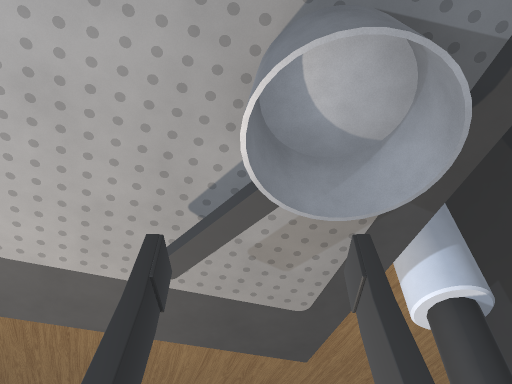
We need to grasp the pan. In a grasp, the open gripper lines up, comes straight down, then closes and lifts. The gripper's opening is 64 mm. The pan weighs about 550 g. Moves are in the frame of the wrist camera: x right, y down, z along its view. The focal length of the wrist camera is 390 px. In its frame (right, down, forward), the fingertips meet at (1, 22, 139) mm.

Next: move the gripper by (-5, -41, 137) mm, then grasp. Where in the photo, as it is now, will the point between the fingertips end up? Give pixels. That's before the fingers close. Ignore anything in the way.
(249, 164)

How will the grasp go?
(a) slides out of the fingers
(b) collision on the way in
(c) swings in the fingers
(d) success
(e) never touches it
c

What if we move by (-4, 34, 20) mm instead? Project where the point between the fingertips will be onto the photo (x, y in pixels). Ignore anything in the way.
(247, 328)

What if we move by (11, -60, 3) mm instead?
(287, 87)

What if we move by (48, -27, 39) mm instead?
(362, 180)

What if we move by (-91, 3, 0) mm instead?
(2, 262)
